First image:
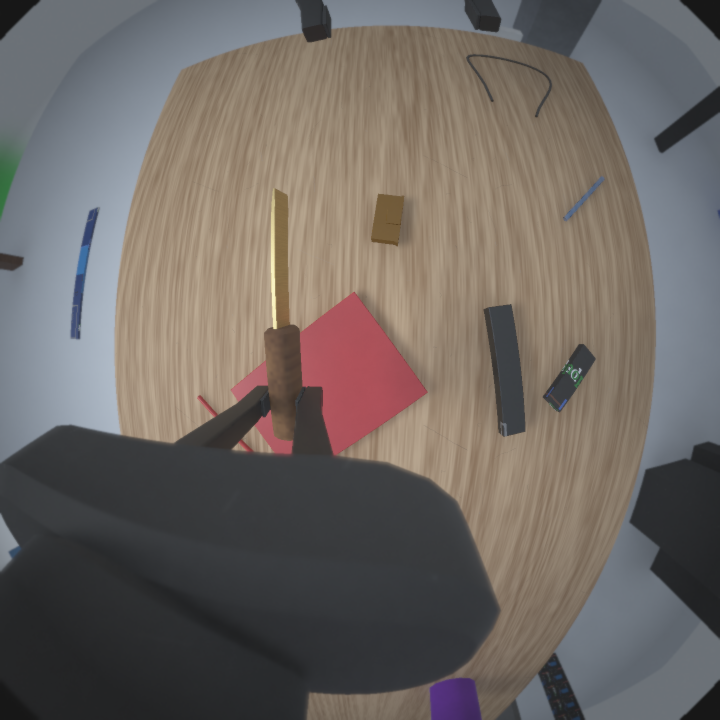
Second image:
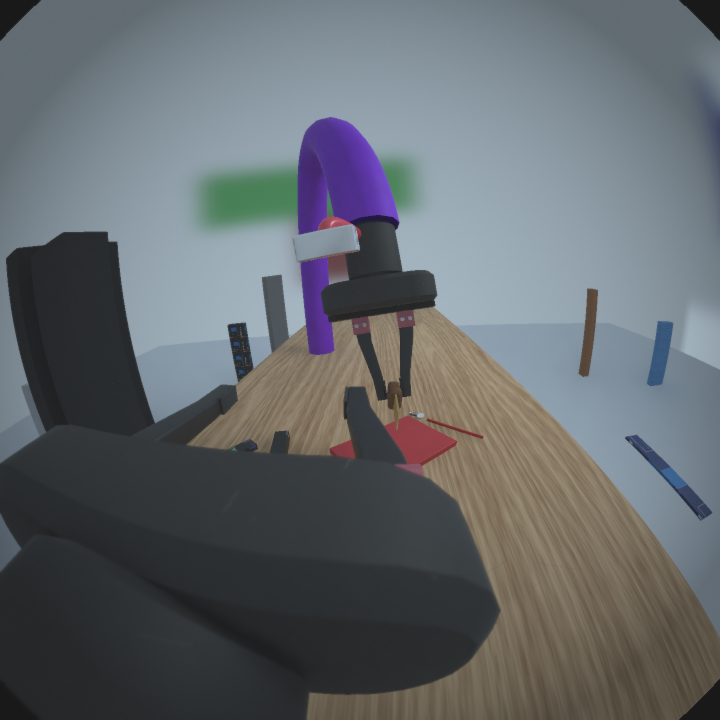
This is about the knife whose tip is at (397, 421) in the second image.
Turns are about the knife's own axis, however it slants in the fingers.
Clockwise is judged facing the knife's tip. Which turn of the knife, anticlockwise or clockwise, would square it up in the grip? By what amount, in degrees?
anticlockwise, 13 degrees
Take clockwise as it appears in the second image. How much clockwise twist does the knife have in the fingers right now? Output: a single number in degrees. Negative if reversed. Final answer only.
+13
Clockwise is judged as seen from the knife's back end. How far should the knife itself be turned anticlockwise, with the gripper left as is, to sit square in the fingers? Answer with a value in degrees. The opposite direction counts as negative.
-13
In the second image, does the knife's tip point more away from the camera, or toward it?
toward
